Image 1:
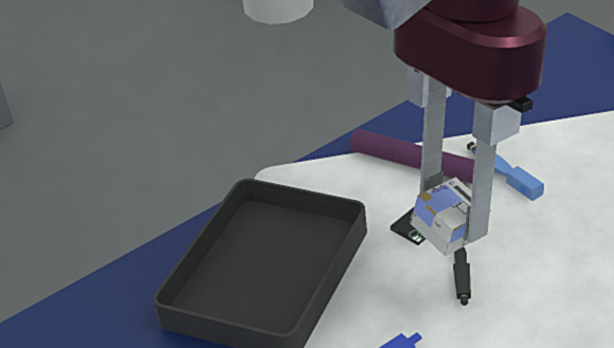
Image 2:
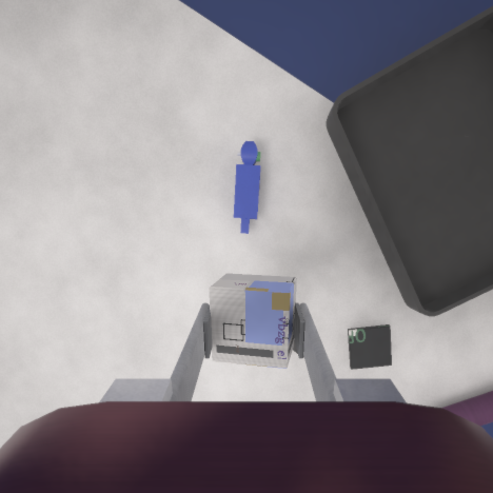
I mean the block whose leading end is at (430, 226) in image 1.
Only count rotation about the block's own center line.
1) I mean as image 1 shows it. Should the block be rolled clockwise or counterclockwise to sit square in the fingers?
counterclockwise
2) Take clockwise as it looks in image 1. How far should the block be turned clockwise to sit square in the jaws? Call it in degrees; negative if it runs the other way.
-12
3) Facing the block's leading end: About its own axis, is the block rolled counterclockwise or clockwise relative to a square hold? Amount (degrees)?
clockwise, 12°
